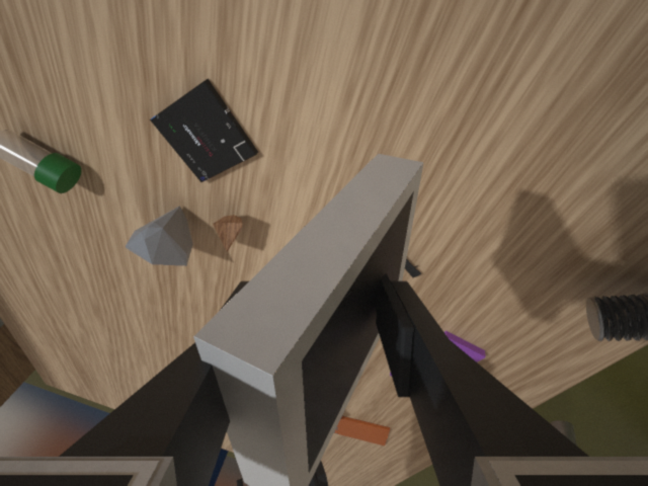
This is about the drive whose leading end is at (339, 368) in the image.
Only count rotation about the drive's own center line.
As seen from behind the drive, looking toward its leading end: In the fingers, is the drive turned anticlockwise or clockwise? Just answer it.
Clockwise
